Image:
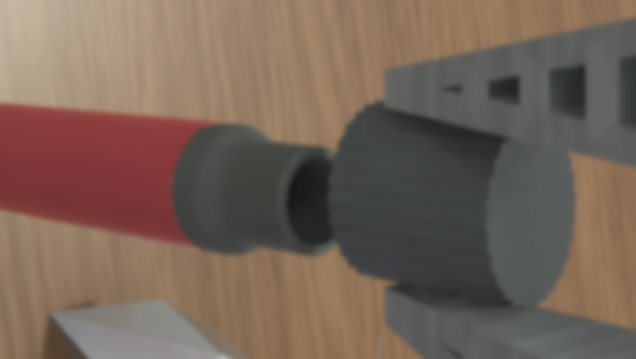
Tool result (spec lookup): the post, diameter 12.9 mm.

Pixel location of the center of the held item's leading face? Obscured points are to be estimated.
(378, 187)
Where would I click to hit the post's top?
(317, 201)
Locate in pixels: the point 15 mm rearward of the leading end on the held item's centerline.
(504, 206)
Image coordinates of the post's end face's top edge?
(322, 146)
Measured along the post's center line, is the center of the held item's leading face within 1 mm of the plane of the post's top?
No
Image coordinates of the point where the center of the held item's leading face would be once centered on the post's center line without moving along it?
(386, 211)
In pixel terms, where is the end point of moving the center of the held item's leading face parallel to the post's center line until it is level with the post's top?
(310, 179)
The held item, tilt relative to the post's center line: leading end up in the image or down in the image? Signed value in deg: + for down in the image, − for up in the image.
-1
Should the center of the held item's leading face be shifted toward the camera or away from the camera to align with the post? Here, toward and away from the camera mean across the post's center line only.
Away
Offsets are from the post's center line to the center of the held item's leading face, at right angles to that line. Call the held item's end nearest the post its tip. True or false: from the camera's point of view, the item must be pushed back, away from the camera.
True
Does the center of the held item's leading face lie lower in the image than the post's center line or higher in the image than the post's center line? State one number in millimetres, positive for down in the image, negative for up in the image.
-2
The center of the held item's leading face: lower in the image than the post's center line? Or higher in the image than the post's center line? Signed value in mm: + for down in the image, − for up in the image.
-2
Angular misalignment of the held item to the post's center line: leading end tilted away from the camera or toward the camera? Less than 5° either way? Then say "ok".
Toward
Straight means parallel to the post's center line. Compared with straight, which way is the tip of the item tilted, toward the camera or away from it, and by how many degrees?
Toward the camera, 7°
